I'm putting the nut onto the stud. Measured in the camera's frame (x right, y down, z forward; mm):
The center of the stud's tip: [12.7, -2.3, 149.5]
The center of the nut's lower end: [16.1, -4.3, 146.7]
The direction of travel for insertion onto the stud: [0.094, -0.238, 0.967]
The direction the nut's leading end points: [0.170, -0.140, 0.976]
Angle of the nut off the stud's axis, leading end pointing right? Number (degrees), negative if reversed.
+4

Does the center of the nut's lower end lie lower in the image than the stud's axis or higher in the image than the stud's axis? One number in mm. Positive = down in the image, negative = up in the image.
-3

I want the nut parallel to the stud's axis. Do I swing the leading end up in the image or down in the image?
up

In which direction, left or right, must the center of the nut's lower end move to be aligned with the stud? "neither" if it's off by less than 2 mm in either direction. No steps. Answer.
left
